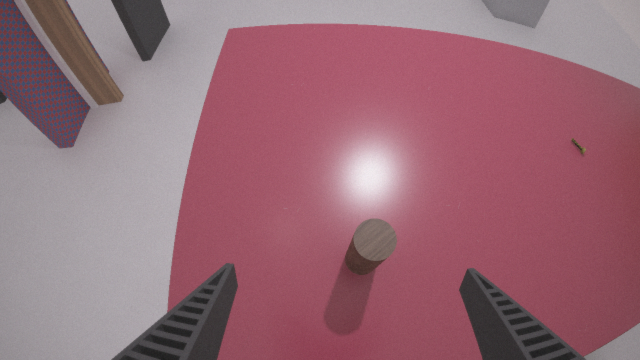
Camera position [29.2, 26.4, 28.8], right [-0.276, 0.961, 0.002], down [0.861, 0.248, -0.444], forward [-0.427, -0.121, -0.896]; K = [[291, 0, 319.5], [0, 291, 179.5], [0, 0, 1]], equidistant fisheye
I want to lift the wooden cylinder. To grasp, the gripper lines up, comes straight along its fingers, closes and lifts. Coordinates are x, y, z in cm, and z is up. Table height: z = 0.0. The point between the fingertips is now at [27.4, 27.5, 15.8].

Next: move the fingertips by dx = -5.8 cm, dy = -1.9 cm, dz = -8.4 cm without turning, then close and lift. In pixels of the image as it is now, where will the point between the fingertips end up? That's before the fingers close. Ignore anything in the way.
[336, 216]

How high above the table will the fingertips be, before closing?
7.4 cm

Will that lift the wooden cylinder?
No

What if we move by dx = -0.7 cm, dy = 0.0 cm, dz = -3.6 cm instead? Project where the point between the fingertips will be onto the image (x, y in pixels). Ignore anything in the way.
[349, 277]

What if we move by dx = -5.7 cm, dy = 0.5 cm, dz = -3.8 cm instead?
[376, 202]

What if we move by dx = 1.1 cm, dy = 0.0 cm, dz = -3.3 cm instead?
[341, 307]

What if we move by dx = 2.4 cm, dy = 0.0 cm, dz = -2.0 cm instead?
[336, 331]
